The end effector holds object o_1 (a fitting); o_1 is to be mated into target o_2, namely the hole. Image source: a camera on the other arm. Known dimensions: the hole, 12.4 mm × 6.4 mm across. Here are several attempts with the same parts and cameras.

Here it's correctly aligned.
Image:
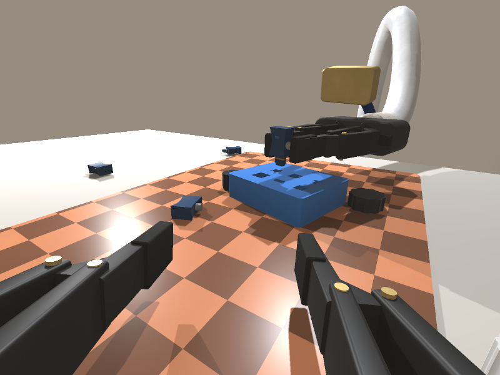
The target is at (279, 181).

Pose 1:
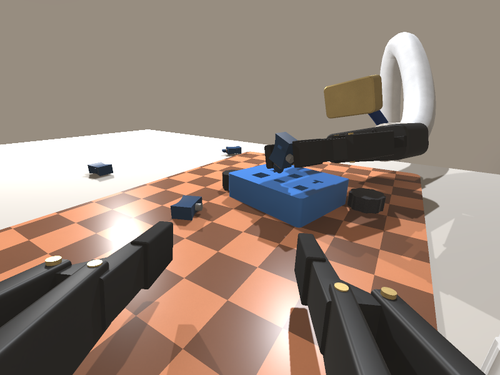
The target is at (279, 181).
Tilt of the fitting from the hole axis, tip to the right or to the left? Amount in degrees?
Left, 12 deg
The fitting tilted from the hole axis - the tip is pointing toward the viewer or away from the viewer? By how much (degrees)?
Away, 17 deg
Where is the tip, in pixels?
(277, 170)
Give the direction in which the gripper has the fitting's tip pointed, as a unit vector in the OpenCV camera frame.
[-0.18, 0.78, 0.60]

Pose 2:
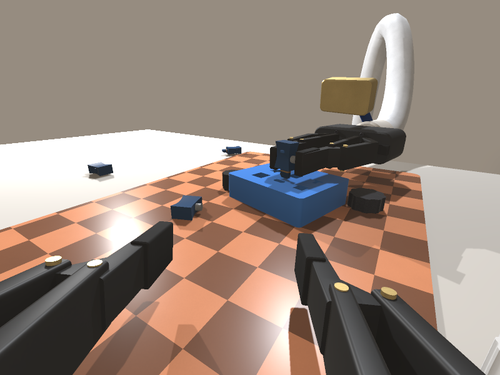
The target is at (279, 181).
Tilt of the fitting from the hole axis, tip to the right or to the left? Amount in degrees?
0 deg
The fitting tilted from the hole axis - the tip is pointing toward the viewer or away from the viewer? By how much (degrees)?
0 deg
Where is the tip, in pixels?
(285, 177)
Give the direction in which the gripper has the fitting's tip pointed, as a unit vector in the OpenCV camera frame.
[-0.01, 0.94, 0.34]
